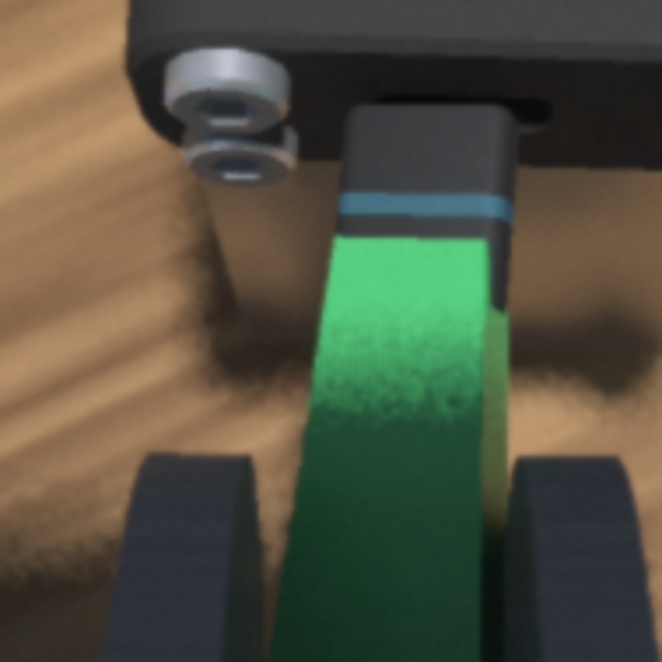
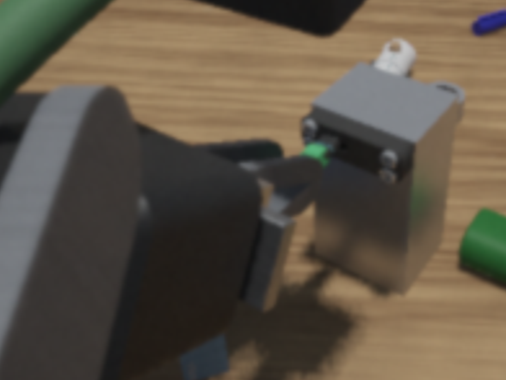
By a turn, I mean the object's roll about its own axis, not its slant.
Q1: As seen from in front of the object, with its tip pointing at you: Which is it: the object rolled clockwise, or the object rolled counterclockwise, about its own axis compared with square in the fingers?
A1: clockwise
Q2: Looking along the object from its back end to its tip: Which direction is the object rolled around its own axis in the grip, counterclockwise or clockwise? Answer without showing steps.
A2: counterclockwise
